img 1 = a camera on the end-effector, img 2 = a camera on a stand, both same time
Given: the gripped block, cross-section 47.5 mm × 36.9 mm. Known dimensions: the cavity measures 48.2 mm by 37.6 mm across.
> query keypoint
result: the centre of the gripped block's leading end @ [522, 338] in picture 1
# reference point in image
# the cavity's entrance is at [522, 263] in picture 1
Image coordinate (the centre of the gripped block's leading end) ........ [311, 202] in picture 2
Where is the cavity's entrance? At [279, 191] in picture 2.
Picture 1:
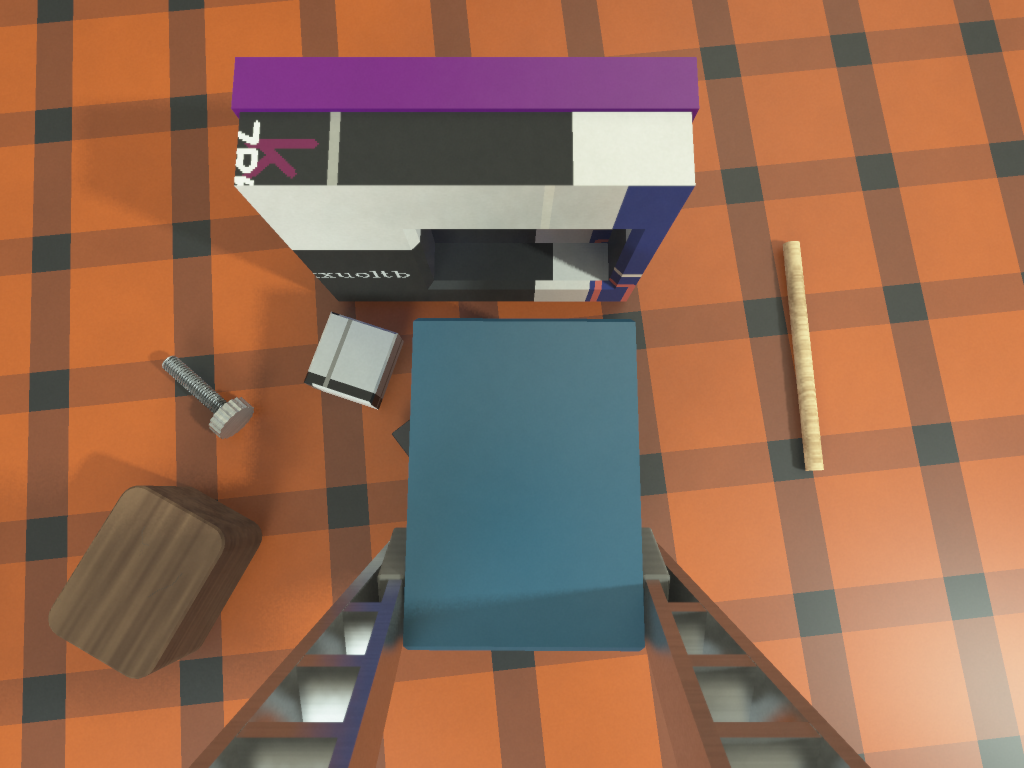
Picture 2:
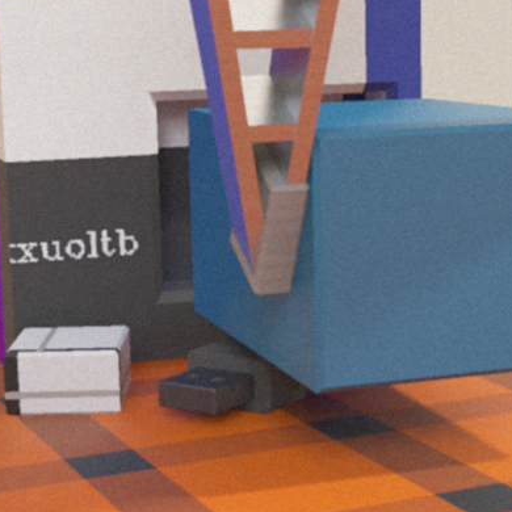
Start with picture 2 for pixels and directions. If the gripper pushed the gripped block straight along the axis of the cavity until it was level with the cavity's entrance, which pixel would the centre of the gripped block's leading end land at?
[279, 191]
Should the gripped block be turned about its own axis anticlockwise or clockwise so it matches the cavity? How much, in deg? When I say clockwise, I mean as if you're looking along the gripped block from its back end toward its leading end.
0°
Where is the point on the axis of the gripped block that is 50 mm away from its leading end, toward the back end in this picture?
[420, 237]
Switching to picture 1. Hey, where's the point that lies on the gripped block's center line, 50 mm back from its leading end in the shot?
[522, 550]
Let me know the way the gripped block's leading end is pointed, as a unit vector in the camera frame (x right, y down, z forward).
[0.00, -0.99, 0.17]
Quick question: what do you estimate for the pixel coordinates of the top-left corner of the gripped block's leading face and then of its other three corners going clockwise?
[418, 317], [630, 318], [606, 354], [437, 353]
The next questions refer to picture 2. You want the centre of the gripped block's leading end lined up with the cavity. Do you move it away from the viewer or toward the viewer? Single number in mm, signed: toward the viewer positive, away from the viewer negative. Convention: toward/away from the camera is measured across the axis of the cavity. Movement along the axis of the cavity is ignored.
+0.1
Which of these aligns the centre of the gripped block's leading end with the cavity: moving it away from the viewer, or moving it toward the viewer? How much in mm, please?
toward, 0.1 mm
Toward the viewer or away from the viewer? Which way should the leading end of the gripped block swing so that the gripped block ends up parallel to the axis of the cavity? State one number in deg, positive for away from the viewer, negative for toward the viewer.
0
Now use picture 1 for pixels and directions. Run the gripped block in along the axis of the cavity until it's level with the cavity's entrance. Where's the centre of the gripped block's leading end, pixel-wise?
[522, 263]
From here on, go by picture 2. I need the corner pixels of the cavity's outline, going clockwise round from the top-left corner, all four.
[158, 101], [389, 91], [391, 274], [165, 293]
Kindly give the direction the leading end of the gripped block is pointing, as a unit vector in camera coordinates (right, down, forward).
[-0.31, -0.15, 0.94]
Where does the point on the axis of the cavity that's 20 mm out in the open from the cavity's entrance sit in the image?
[313, 202]
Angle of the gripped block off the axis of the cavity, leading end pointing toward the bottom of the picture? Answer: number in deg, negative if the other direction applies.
0
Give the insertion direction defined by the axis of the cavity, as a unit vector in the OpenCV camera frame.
[-0.32, -0.15, 0.94]
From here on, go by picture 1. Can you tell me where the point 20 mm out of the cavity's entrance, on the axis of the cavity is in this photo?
[522, 342]
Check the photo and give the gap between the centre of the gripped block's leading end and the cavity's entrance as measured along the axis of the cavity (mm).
18.9 mm
